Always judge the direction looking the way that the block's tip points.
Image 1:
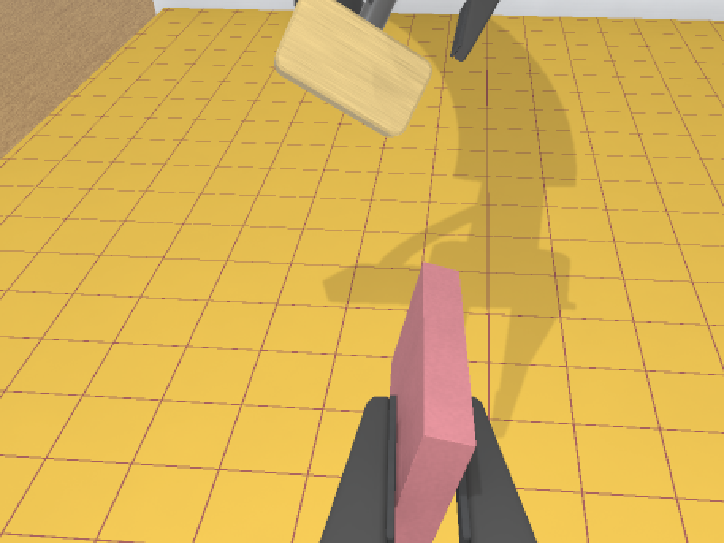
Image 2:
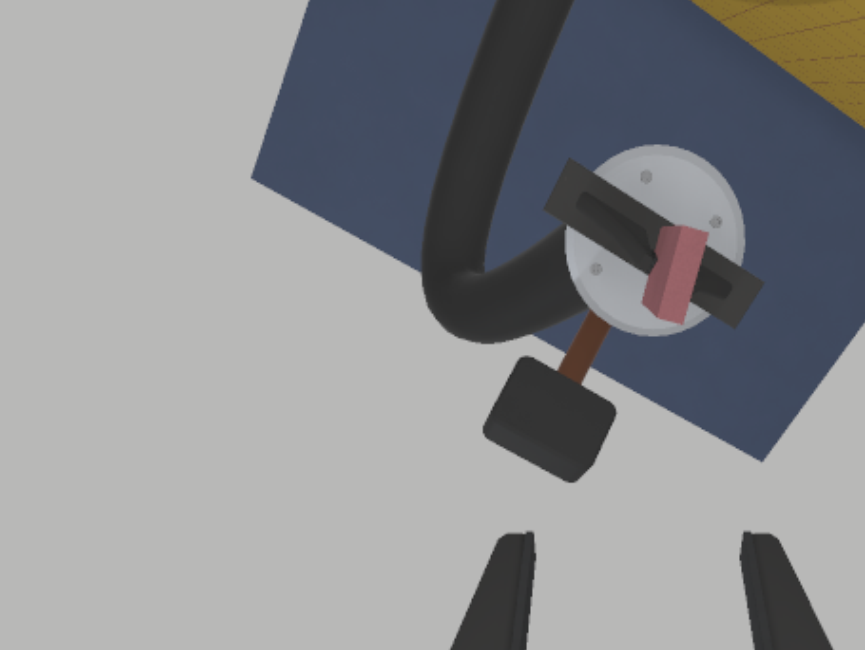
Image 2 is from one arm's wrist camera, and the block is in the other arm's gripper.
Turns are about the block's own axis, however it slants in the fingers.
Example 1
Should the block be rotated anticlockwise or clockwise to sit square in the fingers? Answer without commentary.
anticlockwise
